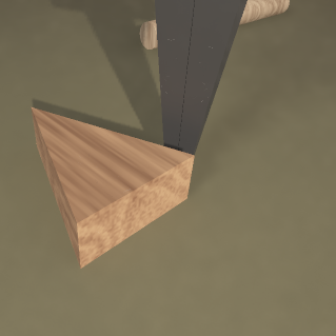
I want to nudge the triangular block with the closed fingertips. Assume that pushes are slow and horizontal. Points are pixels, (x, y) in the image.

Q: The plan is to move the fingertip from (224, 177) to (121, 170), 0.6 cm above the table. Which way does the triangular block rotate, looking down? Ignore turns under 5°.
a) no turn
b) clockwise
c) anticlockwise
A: a
